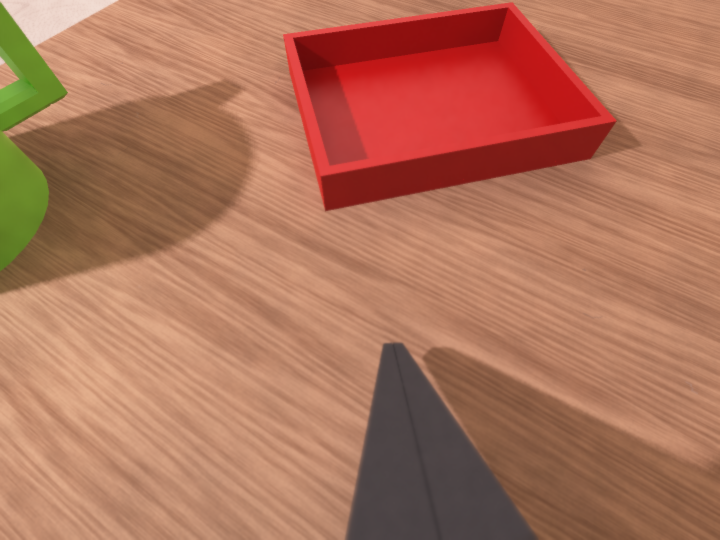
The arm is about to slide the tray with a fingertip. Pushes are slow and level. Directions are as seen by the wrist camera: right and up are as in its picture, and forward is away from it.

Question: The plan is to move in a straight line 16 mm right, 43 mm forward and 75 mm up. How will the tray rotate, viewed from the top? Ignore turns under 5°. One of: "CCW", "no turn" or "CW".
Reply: no turn
